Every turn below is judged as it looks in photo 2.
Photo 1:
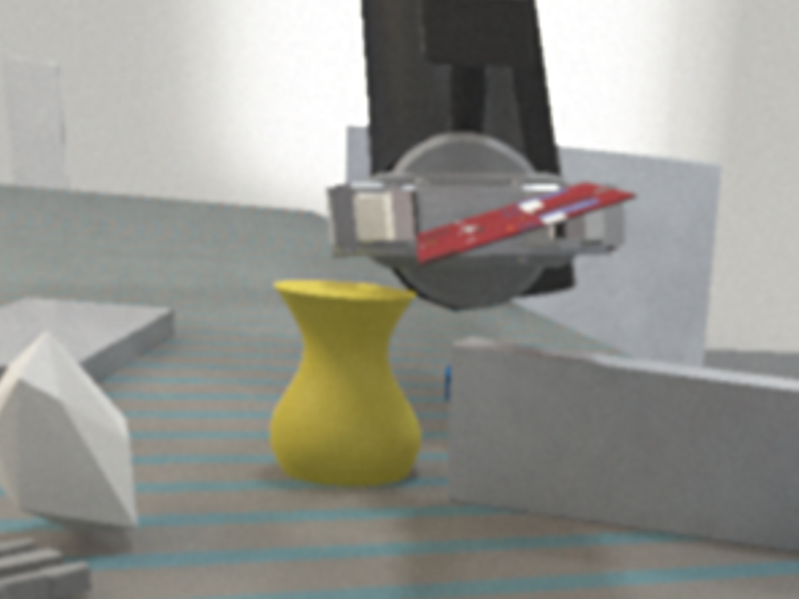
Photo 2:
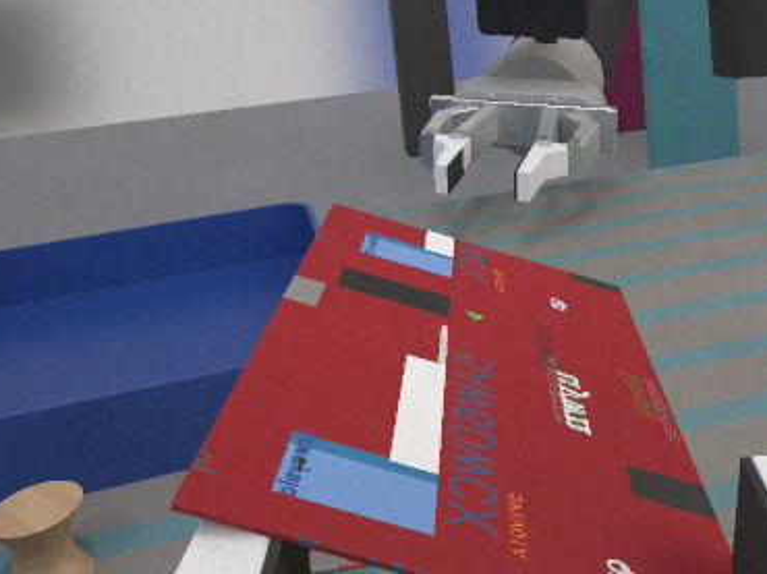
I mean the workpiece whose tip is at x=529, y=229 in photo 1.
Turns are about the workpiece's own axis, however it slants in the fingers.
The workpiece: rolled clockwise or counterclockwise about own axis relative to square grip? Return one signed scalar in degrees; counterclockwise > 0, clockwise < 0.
-17
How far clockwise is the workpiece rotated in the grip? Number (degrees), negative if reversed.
+17
